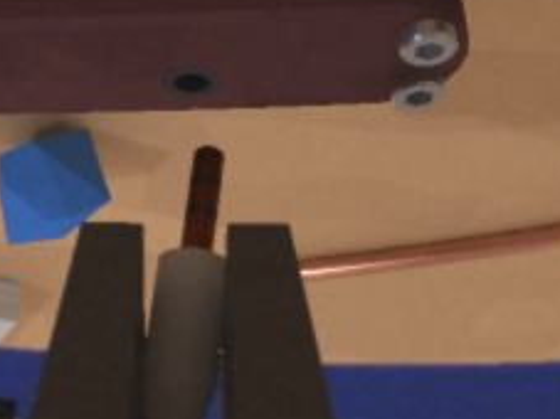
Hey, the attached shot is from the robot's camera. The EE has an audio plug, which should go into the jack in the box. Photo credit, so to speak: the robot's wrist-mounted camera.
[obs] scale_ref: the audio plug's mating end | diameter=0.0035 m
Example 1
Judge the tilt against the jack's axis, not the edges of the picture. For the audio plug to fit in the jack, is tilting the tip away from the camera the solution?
No
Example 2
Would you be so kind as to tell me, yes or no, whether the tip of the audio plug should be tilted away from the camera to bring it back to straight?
No
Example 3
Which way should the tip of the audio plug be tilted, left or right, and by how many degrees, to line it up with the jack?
Left, 7 degrees
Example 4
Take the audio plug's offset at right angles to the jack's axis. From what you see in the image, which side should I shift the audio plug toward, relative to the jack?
The left
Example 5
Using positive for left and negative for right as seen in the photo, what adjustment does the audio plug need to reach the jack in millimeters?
+2 mm
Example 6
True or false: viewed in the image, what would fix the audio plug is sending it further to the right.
False
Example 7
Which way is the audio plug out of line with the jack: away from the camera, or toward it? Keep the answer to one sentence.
It is out of line away from the camera.
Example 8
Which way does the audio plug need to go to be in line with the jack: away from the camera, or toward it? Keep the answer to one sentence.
It needs to go toward the camera.
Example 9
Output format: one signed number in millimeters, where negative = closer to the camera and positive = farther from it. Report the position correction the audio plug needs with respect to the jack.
-3
